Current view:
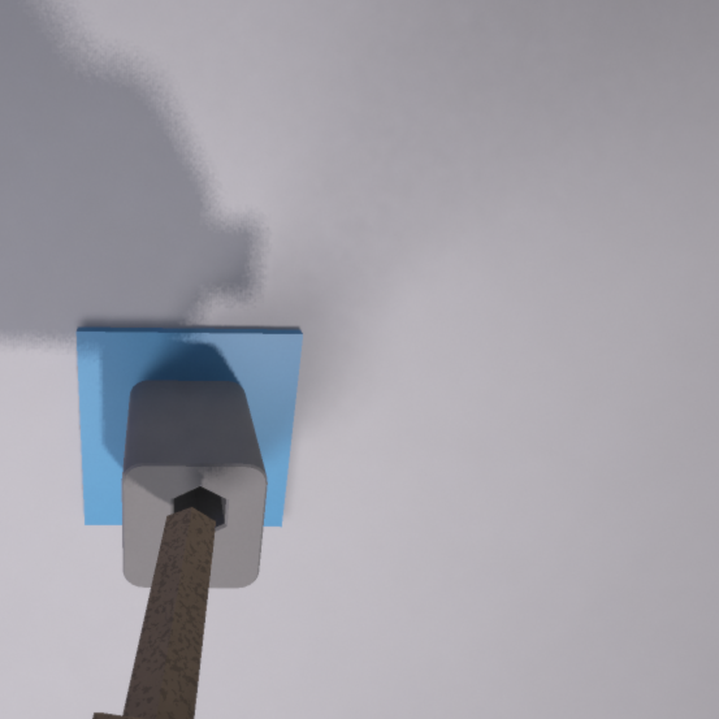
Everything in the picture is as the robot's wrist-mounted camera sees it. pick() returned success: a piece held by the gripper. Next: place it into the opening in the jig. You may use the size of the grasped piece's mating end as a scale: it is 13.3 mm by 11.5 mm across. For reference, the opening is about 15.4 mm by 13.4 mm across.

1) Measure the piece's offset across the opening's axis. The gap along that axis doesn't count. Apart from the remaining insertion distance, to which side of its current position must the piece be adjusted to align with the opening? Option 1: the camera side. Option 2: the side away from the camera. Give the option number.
2

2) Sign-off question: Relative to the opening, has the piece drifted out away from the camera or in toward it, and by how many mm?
In toward the camera, 5 mm

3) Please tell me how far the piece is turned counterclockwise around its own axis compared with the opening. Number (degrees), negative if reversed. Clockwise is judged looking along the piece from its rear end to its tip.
-1

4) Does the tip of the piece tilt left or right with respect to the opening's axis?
Right

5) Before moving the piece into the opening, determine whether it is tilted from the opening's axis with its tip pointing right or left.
Right

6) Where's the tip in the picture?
(190, 530)

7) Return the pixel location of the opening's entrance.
(199, 512)

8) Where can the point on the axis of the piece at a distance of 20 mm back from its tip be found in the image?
(180, 590)

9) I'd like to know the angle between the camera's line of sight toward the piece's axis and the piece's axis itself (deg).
38

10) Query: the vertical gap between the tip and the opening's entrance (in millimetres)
13

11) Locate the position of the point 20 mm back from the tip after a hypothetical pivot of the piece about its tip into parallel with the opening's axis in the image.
(194, 590)

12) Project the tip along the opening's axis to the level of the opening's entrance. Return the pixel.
(188, 497)
